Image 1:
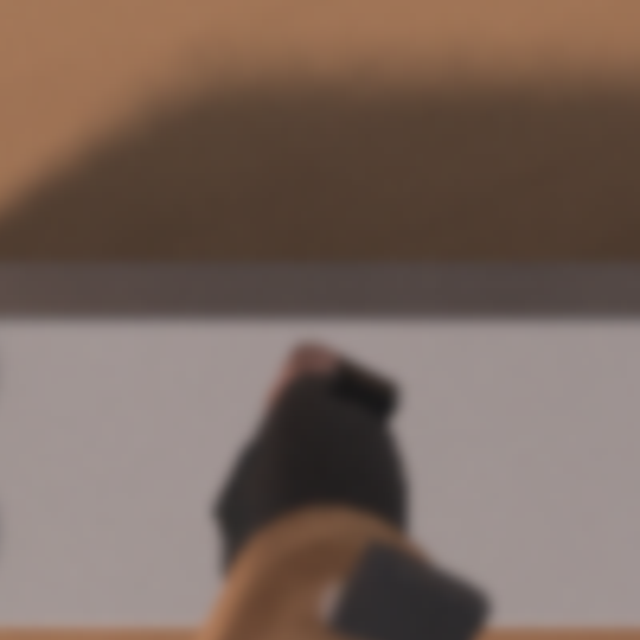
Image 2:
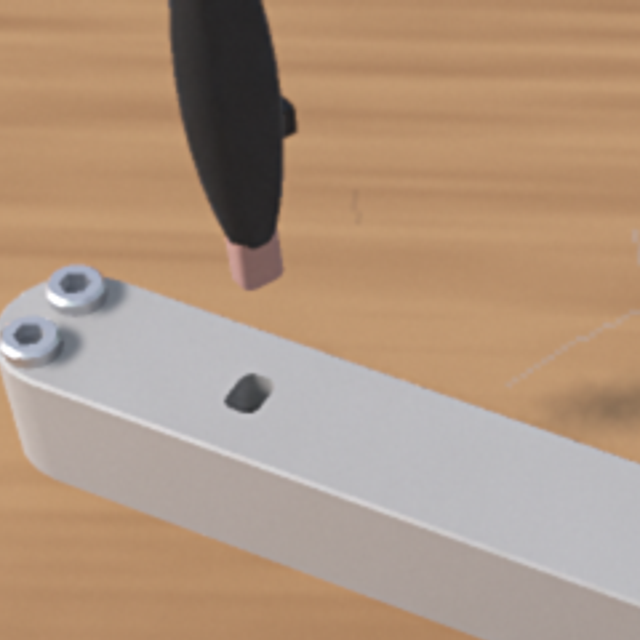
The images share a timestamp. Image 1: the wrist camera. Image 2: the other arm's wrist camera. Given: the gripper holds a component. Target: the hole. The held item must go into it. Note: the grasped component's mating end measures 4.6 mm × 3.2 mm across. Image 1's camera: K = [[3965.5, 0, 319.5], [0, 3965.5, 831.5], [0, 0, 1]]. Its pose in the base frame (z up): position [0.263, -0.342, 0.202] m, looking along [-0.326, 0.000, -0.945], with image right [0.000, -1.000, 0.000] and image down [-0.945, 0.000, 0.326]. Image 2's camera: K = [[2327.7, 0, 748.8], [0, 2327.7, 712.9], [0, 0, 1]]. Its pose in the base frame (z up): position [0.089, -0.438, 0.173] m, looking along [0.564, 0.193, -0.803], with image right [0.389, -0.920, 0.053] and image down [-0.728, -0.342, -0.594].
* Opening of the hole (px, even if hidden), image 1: (342, 479)
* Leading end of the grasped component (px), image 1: (308, 390)
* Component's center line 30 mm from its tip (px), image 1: (317, 577)
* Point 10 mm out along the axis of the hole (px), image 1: (343, 531)
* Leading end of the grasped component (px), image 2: (258, 274)
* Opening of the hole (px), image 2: (249, 393)
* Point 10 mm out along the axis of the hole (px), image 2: (236, 315)
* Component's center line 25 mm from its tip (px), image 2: (223, 57)
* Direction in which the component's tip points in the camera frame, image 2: [-0.06, 0.57, 0.82]
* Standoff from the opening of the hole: 8.9 mm
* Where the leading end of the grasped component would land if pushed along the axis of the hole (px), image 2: (269, 344)
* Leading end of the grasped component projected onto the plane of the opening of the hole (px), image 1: (308, 349)
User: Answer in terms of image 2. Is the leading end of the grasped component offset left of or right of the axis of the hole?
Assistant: Right
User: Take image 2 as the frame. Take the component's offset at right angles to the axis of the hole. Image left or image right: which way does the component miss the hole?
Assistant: Image right
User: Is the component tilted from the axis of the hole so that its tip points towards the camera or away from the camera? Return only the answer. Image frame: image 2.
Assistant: Away
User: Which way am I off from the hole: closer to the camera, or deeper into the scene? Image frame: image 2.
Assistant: Deeper into the scene.
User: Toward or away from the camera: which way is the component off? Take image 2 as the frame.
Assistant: Away from the camera
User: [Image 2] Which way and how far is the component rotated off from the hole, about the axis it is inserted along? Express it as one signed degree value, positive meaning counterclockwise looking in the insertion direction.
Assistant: -27°
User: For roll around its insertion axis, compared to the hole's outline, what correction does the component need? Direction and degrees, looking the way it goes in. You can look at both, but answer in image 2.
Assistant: Counterclockwise 27°
